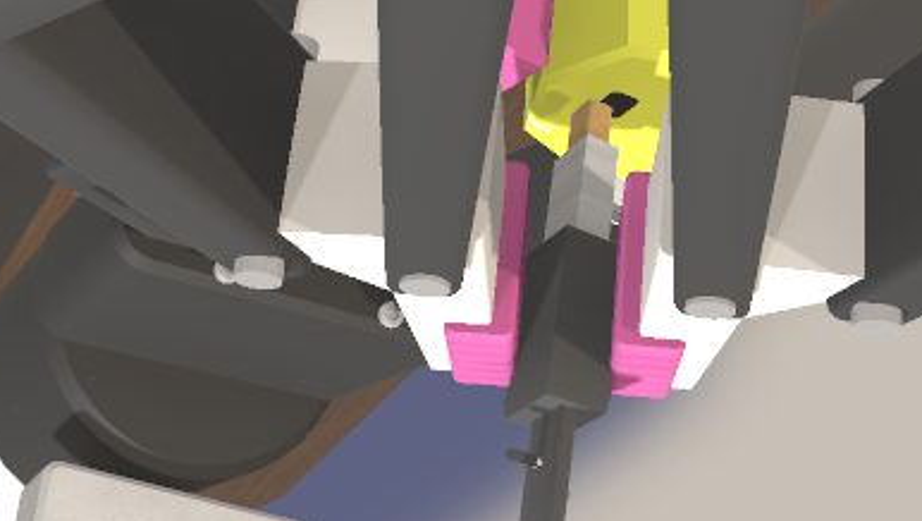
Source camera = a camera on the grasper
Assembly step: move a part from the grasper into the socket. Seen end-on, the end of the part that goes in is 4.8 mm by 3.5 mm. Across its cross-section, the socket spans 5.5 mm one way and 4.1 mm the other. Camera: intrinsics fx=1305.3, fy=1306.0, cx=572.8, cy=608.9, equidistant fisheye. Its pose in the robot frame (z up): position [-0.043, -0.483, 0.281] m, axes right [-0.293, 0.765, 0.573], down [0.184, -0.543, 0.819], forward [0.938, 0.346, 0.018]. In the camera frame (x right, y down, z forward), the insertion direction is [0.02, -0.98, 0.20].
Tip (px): x=591, y=111
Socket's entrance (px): x=615, y=105
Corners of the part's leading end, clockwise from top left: x=569, y=114, x=590, y=96, x=614, y=107, x=593, y=125
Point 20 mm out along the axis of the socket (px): x=614, y=245
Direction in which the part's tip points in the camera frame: [0.11, -0.96, 0.25]
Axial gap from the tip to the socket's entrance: 2 mm
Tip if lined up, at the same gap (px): x=615, y=121
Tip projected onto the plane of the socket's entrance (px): x=592, y=94
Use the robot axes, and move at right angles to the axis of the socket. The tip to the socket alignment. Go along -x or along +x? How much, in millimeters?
+x, 1 mm
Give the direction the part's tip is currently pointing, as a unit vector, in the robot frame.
[0.02, 0.69, -0.72]
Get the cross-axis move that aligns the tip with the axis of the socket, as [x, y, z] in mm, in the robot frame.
[1.3, 2.7, 2.1]
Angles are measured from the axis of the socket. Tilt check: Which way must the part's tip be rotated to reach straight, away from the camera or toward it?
The tip must be rotated 3° toward the camera.
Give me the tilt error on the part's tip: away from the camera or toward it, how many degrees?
Away from the camera, 3°
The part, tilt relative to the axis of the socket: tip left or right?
Right
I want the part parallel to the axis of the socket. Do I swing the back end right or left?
Right
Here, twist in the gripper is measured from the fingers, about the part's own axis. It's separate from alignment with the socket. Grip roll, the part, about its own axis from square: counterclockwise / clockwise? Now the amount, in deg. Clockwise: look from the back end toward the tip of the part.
Clockwise, 29 degrees
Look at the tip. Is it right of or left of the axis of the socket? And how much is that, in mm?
Left, 3 mm
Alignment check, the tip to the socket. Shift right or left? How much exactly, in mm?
Right, 3 mm
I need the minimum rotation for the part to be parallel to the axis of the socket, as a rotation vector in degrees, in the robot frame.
[-6, 1, 1]
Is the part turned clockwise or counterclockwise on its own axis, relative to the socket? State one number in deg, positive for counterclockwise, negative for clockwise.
3
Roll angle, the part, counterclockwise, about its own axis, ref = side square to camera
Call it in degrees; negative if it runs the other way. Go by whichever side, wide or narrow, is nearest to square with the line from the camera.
-28
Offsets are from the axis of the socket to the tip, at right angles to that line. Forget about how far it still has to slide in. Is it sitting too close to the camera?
Yes
